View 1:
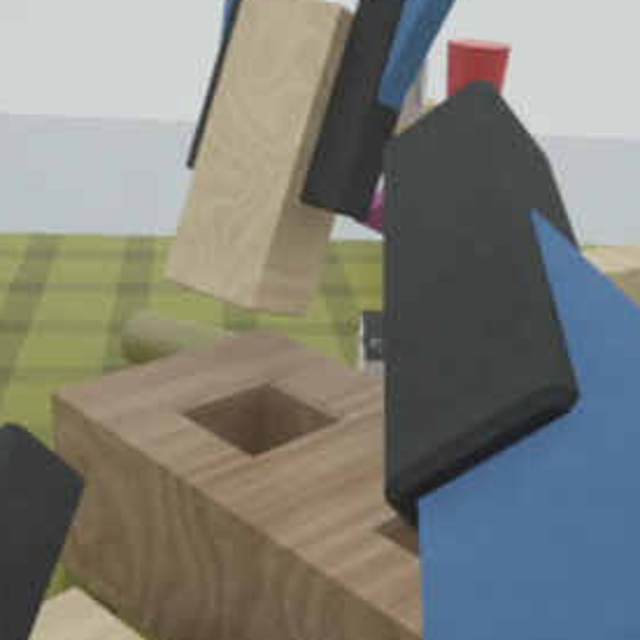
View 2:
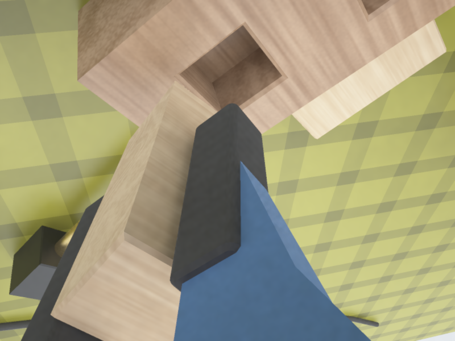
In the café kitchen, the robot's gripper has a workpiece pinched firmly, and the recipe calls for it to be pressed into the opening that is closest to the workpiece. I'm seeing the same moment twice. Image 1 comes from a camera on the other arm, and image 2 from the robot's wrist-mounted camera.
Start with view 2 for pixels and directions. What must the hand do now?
Tilt the workpiece's rear end 10° to the right and 19° further from the camera, pivoting on its tip. Turn it 14° clockwise, as seen from its rear end. Shift the workpiece 13 mm to the right. Then guide it straight in.
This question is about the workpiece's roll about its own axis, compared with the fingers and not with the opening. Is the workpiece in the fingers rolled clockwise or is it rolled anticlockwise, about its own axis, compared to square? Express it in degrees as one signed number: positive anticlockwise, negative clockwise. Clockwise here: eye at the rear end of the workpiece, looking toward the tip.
13
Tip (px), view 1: (235, 299)
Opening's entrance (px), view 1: (260, 412)
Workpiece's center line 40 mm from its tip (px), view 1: (312, 39)
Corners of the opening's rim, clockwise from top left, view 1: (177, 408), (266, 377), (342, 417), (253, 453)
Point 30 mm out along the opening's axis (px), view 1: (267, 211)
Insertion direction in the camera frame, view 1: [-0.07, 0.93, 0.37]
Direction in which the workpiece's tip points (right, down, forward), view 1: [-0.29, 0.95, 0.08]
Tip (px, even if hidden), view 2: (185, 133)
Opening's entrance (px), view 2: (233, 77)
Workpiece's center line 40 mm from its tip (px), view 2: (152, 284)
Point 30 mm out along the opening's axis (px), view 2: (273, 177)
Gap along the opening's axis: 12 mm
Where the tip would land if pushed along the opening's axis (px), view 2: (176, 96)
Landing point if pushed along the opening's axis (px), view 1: (233, 375)
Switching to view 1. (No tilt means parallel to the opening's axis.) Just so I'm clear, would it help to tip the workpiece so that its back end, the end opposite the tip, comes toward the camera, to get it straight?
Yes
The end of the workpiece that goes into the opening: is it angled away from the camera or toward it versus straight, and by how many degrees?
Toward the camera, 15°
